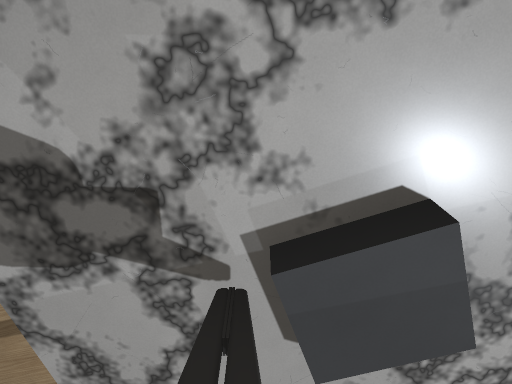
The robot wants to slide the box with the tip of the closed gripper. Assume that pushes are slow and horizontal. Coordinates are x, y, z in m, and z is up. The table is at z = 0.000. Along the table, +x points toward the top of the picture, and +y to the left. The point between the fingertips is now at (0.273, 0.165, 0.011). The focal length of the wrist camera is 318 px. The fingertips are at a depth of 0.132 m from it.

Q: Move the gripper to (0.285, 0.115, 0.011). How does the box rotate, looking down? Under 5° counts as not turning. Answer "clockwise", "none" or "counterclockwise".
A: clockwise
